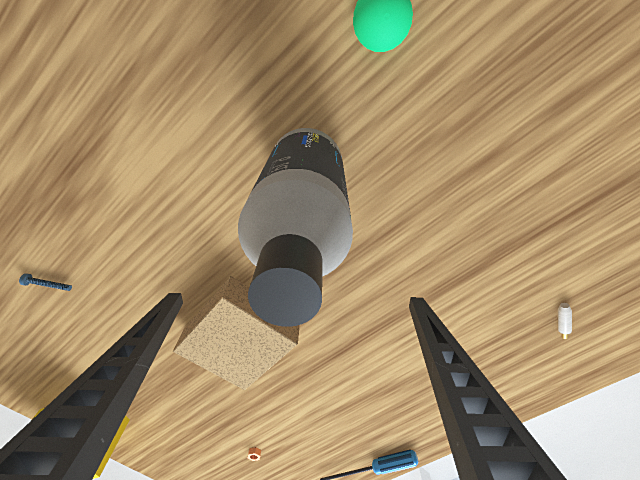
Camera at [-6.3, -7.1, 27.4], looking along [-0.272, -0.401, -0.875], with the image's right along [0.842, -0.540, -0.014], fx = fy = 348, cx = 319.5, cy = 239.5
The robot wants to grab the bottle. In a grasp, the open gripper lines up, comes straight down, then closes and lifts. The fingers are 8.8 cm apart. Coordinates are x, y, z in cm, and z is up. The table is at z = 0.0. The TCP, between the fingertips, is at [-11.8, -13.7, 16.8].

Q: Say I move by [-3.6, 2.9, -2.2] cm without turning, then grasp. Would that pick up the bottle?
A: No.
